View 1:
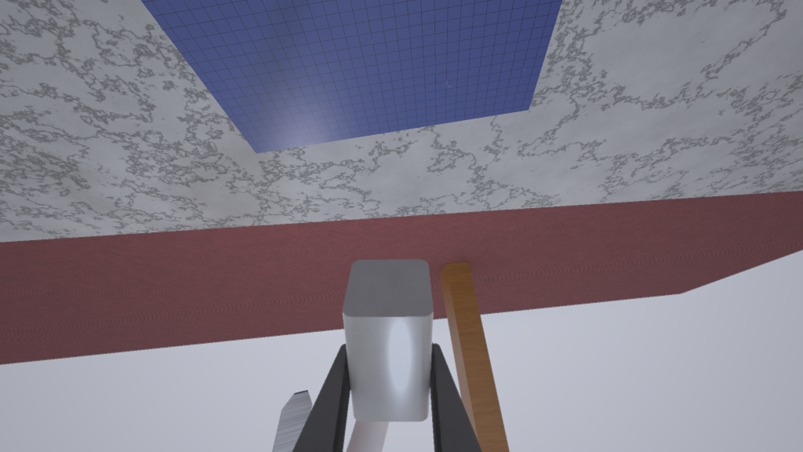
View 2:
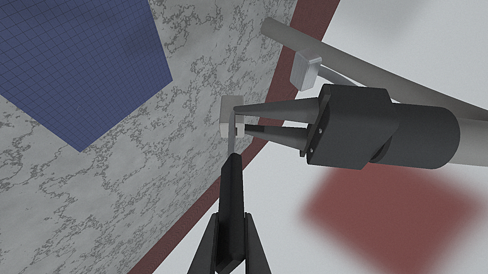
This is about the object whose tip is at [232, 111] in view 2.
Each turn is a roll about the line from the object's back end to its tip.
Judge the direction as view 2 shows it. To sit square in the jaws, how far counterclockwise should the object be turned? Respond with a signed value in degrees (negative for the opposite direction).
29
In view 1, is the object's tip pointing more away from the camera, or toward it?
toward
